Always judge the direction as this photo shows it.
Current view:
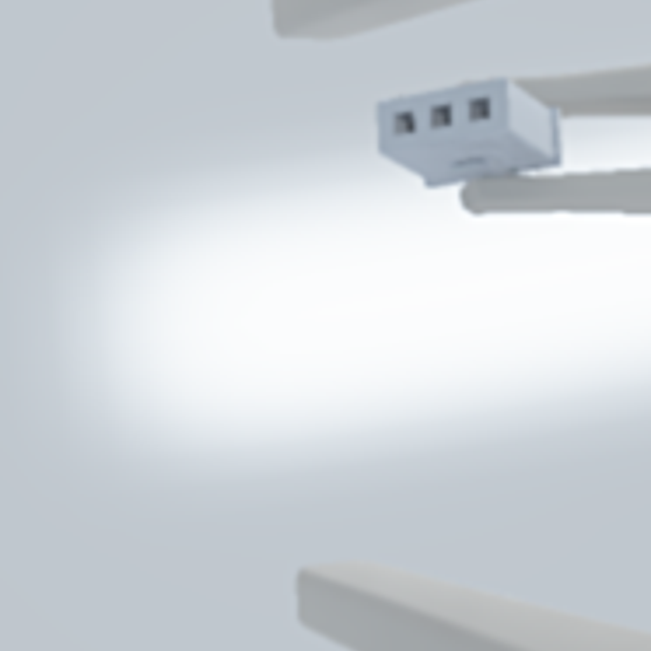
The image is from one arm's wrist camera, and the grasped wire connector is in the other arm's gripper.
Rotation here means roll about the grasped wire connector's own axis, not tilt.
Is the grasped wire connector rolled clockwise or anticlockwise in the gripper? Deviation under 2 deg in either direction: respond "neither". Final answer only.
Clockwise
